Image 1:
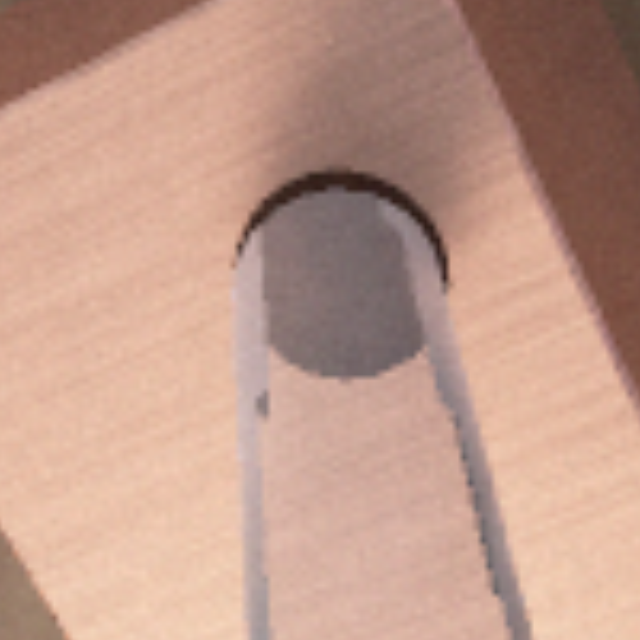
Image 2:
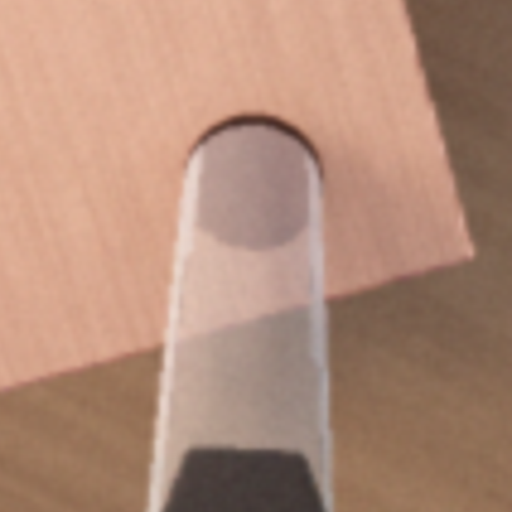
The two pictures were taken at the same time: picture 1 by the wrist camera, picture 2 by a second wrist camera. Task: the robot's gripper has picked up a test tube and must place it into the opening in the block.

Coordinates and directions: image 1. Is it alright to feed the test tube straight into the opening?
No. Tilt the test tube's tail end 11 degrees left and 5 degrees away from the camera, pivoting on its tip. Then slide it straight in.
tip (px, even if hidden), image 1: (335, 287)
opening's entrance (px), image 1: (341, 277)
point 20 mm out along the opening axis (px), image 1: (293, 391)
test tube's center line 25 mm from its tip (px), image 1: (356, 431)
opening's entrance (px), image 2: (253, 182)
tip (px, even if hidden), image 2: (252, 184)
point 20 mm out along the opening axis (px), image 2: (254, 230)
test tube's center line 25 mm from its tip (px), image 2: (248, 295)
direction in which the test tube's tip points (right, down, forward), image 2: [-0.02, -0.41, 0.91]
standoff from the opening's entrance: 1.5 mm
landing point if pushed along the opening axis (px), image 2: (252, 180)
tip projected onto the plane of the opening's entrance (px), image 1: (338, 280)
